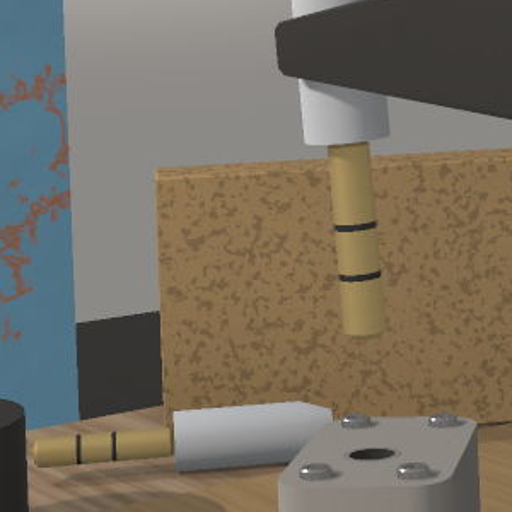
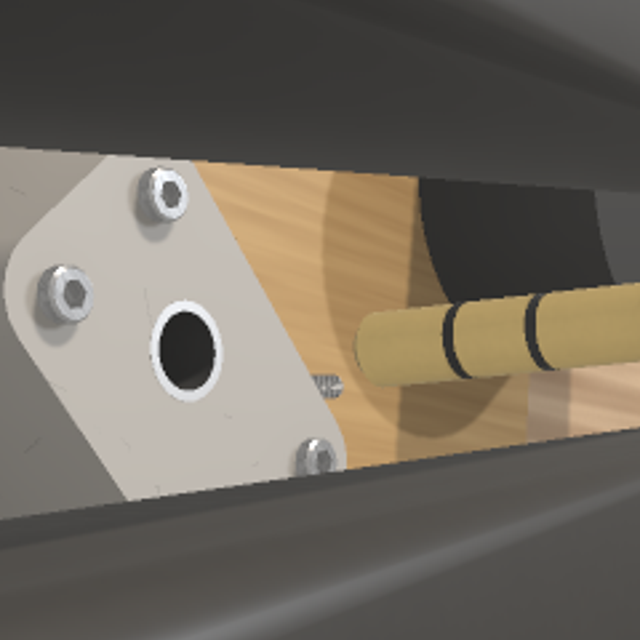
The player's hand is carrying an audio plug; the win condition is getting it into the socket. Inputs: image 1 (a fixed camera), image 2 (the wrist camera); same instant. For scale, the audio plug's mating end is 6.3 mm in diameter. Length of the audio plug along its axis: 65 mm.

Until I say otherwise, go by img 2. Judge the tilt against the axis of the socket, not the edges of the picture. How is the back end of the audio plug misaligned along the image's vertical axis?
Tilted up

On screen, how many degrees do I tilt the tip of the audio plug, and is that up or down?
4°, up

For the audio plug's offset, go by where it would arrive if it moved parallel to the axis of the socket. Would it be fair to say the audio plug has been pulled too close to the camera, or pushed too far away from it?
pushed

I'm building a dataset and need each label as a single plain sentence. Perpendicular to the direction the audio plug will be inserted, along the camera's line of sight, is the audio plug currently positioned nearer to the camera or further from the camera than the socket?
It is positioned further from the camera.
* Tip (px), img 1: [365, 336]
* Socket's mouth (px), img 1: [372, 454]
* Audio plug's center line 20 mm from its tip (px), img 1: [353, 204]
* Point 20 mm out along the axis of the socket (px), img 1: [366, 320]
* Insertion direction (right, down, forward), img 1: [0.04, 1.00, -0.01]
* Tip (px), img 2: [369, 351]
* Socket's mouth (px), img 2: [187, 351]
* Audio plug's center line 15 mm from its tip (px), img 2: [528, 334]
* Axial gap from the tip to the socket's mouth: 17.4 mm
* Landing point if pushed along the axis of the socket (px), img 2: [195, 356]
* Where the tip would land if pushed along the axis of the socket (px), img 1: [370, 452]
